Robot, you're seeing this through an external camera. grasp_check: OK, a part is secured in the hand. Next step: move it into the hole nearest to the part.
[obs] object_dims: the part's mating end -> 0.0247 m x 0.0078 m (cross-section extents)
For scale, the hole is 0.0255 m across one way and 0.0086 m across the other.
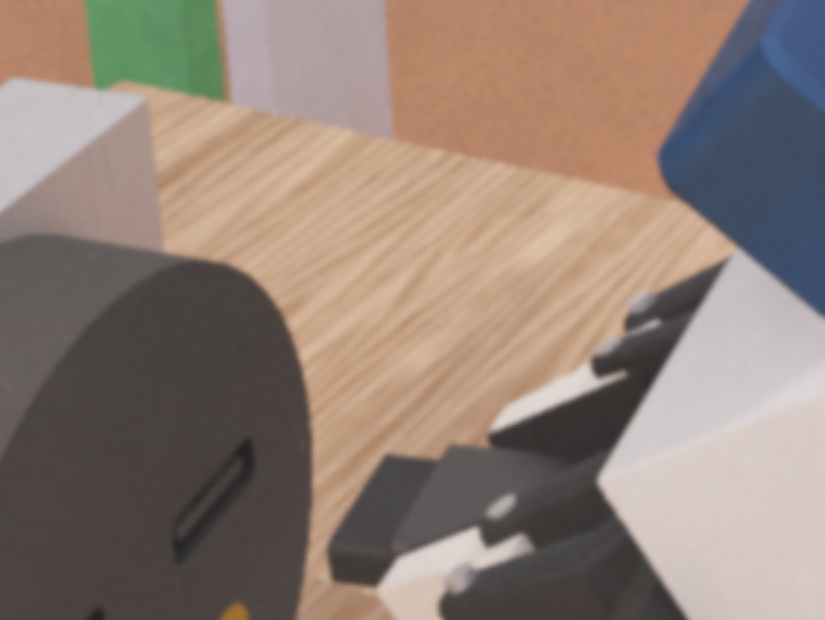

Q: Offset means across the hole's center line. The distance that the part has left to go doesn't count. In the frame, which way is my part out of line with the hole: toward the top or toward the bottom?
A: top
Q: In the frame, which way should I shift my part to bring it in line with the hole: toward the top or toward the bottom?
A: bottom
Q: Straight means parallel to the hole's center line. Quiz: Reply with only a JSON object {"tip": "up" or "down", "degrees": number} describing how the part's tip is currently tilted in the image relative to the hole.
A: {"tip": "down", "degrees": 4}
